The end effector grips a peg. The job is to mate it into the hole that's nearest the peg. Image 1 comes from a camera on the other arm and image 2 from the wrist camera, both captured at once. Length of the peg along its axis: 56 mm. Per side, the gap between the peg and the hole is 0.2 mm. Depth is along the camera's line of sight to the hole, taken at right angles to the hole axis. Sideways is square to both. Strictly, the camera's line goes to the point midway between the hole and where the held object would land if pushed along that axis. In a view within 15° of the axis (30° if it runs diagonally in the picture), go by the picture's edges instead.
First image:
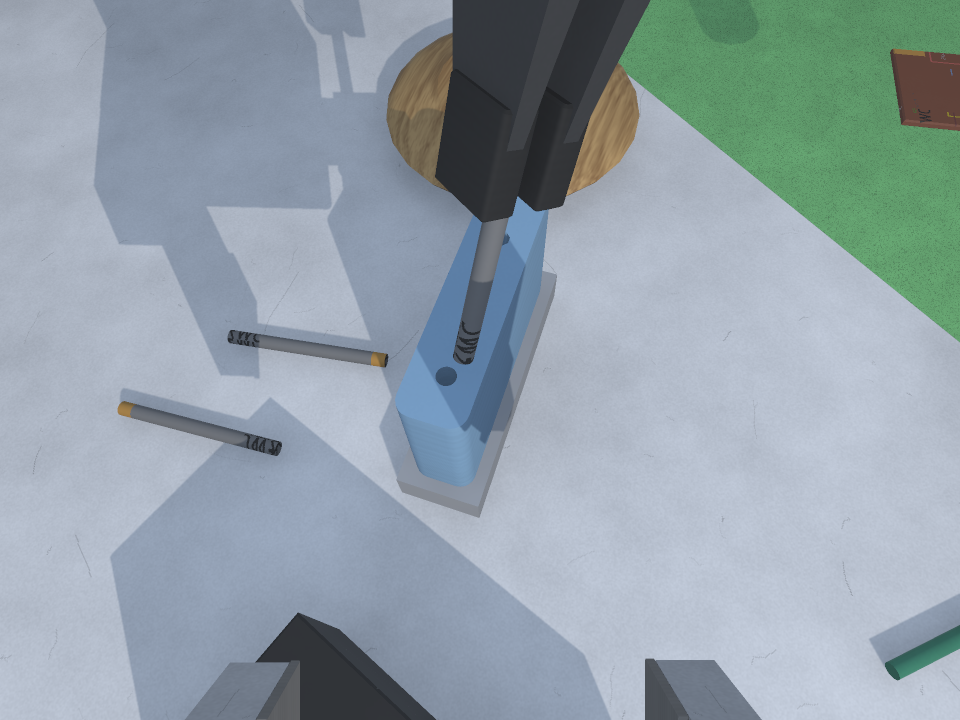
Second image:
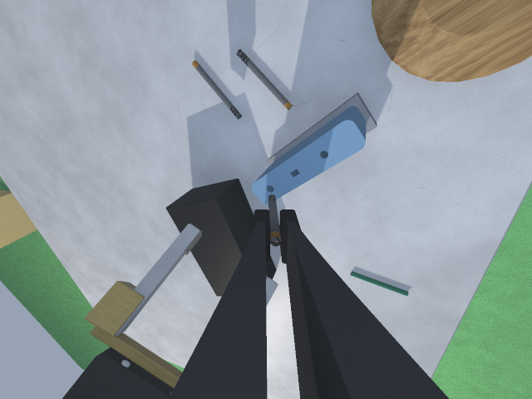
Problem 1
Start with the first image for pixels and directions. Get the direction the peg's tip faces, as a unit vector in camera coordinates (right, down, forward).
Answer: [-0.18, 0.72, 0.67]
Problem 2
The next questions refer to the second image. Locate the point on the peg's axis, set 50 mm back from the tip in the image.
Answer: (275, 235)
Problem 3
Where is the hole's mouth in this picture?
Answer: (270, 188)
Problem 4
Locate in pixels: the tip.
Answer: (272, 197)
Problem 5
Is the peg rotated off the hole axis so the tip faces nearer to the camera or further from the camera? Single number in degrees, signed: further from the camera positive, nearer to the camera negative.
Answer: 20
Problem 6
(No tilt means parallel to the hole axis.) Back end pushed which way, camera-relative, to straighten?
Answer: Away from the camera.
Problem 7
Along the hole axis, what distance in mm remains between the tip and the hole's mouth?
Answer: 8 mm
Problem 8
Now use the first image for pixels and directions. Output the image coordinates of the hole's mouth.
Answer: (446, 376)
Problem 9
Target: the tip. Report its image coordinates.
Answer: (463, 357)
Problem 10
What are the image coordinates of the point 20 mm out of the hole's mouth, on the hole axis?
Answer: (439, 335)
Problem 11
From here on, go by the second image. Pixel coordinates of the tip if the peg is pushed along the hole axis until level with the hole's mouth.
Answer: (276, 192)
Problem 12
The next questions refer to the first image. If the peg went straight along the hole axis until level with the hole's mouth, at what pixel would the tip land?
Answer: (464, 373)
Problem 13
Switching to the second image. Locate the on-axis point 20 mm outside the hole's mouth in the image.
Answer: (259, 203)
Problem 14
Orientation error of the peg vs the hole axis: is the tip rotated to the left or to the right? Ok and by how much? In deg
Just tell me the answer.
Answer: left, 12°
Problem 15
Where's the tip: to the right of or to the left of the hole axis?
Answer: right
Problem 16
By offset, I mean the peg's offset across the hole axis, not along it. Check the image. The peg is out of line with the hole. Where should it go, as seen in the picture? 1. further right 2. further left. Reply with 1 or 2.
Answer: 2
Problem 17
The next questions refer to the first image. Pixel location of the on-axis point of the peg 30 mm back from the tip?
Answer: (489, 246)
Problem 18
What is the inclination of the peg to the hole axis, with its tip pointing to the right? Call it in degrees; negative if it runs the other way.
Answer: -14
